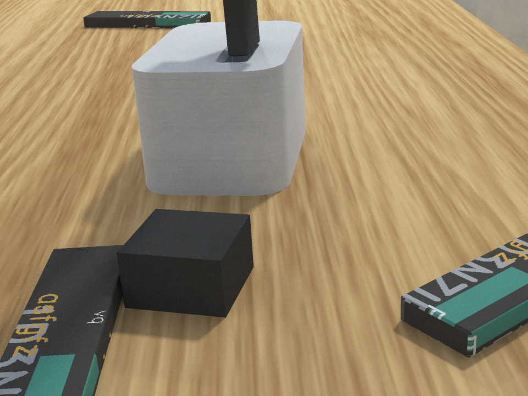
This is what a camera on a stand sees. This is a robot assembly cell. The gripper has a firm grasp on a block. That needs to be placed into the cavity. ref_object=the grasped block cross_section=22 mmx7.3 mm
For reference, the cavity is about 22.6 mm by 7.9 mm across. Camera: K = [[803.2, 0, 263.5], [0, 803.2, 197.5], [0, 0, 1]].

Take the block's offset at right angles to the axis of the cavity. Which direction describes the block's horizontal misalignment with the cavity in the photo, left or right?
Right

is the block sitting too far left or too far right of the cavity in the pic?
too far right

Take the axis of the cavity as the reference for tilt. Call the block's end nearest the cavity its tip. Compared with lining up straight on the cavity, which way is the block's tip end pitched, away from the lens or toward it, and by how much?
Toward the lens, 2°

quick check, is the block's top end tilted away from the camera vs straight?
yes

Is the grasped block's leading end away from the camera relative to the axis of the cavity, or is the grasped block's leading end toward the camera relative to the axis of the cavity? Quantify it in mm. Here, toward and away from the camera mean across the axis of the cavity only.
Away, 2.1 mm

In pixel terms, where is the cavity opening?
(237, 52)

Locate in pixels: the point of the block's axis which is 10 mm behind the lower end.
(242, 20)

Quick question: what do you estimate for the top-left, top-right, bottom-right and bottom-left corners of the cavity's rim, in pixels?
(232, 45), (254, 44), (243, 60), (220, 61)

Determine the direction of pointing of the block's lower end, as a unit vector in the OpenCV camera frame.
[0.08, 0.92, 0.38]

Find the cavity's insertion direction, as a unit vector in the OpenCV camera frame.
[0.06, 0.91, 0.41]

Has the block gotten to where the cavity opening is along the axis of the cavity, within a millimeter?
Yes

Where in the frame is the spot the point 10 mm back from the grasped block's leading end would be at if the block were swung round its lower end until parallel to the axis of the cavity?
(242, 21)

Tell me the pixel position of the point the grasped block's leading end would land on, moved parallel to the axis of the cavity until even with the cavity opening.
(244, 50)
